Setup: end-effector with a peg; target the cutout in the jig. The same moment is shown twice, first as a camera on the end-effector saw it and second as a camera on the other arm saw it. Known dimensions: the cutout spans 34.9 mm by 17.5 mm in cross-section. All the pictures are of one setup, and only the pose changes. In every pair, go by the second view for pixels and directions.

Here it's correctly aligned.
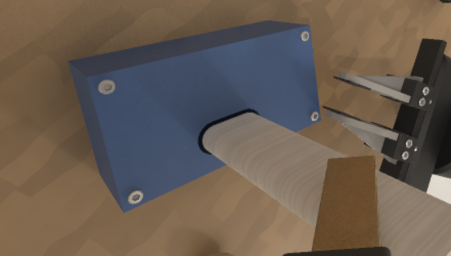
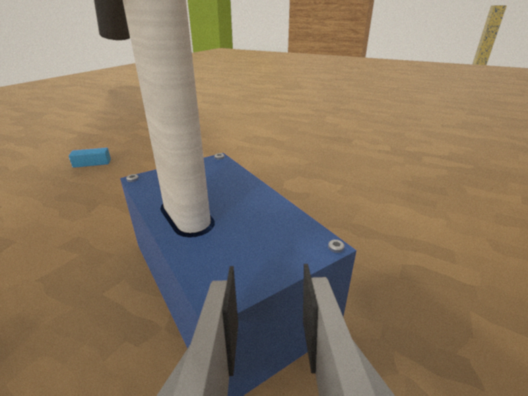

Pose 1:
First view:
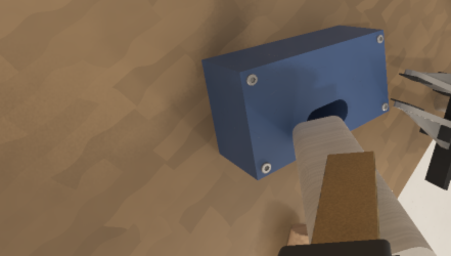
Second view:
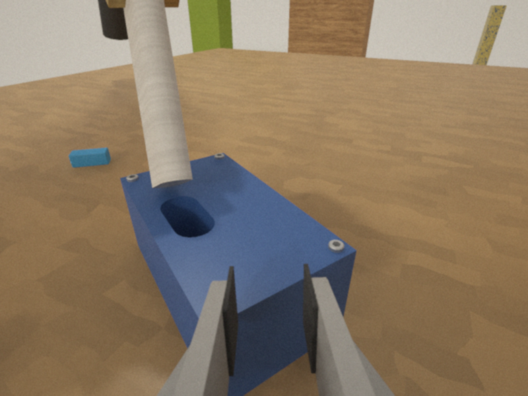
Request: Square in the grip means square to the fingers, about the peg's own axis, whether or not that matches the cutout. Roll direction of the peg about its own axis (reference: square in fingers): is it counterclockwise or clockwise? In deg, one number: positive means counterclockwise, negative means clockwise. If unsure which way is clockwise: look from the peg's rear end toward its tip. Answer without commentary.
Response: 2
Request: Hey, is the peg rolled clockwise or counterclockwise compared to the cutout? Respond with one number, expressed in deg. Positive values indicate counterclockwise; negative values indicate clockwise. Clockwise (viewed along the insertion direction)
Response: 0
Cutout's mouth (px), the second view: (186, 214)
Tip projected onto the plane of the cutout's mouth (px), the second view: (174, 200)
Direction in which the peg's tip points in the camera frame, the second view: [0.16, 0.99, 0.00]
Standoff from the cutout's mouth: 8.9 mm

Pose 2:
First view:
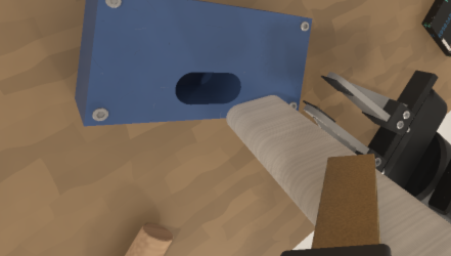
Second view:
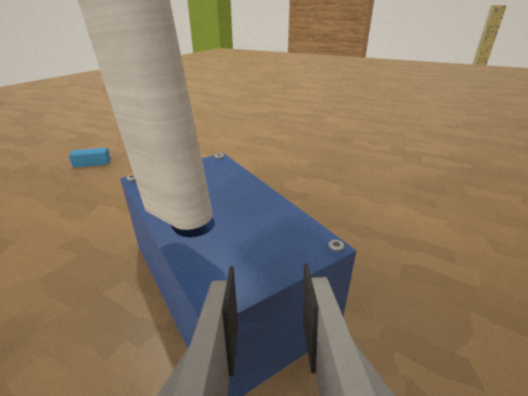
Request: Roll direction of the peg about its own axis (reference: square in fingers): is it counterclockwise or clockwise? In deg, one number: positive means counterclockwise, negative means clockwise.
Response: -1
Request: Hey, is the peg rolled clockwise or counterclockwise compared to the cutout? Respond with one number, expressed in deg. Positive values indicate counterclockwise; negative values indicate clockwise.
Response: 16
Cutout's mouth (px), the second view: (186, 214)
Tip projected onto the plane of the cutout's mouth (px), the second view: (183, 246)
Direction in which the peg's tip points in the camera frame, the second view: [0.08, 0.87, 0.49]
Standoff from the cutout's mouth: 16.8 mm
